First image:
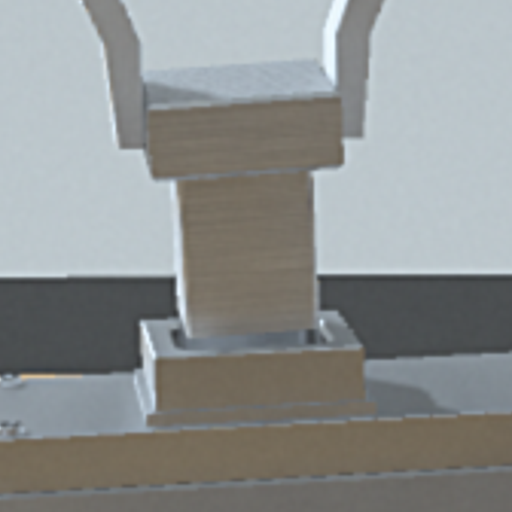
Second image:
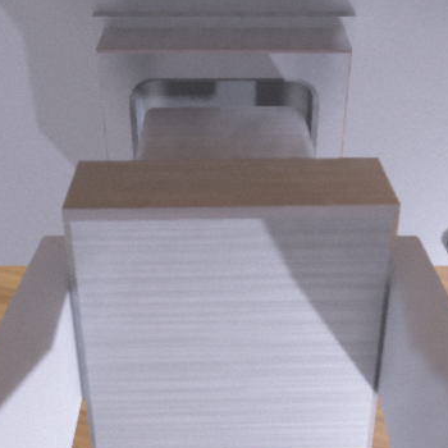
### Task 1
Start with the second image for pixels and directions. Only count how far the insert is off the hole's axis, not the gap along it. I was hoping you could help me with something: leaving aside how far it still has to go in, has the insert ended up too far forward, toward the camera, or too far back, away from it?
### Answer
back

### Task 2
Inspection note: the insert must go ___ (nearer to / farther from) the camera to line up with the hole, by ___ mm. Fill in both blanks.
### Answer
Nearer to, 1.5 mm

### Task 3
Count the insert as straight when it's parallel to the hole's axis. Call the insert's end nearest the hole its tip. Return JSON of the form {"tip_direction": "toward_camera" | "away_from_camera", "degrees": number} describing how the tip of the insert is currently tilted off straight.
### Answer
{"tip_direction": "away_from_camera", "degrees": 5}

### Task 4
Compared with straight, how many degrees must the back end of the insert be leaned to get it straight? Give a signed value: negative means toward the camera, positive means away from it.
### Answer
+5°

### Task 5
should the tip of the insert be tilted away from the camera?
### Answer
no
